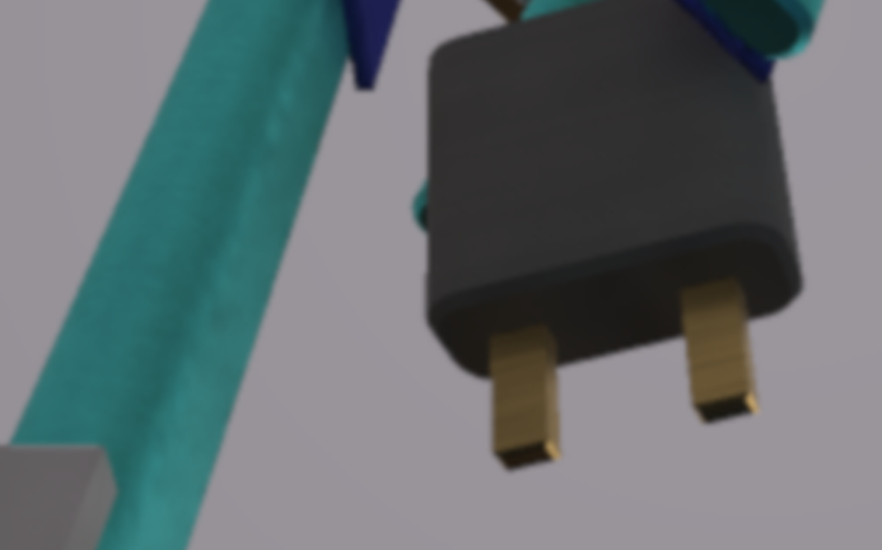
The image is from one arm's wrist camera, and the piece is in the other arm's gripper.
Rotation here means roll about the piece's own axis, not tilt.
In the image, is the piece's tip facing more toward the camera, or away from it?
Toward
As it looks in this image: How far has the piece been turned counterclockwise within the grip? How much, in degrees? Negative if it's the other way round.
-31
